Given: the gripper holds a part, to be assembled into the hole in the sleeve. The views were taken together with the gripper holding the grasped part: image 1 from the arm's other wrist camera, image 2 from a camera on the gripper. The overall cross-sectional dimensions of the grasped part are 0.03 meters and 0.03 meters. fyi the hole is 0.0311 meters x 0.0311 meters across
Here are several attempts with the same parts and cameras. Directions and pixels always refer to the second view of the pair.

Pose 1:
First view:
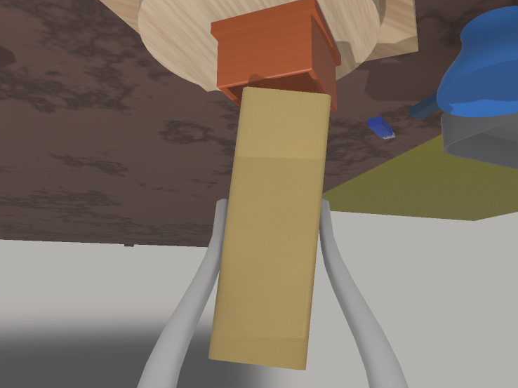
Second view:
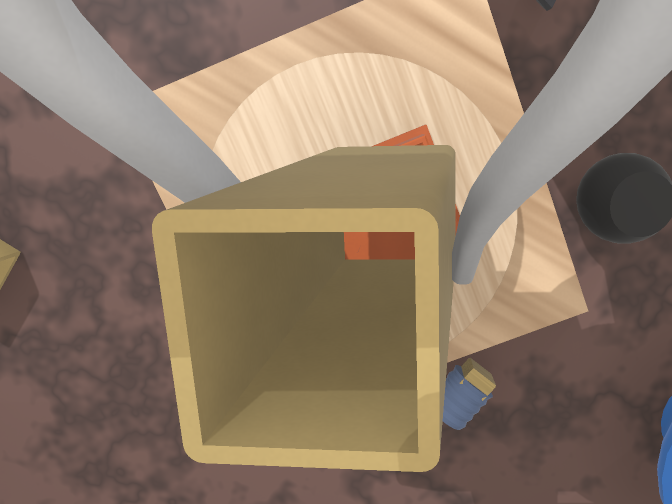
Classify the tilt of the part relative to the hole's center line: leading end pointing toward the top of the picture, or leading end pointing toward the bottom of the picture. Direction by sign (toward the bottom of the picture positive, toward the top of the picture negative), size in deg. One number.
-2

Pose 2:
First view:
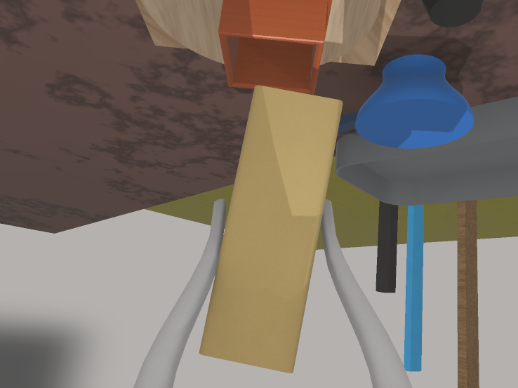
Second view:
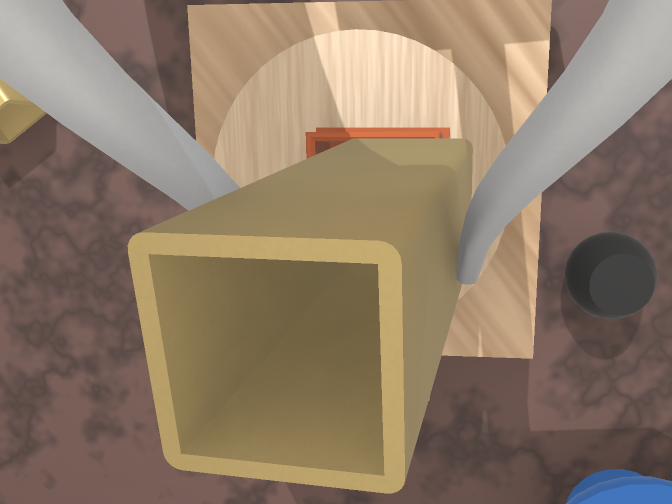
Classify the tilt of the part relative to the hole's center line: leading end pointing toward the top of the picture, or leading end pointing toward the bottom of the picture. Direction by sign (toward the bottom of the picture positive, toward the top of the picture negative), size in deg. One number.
-8
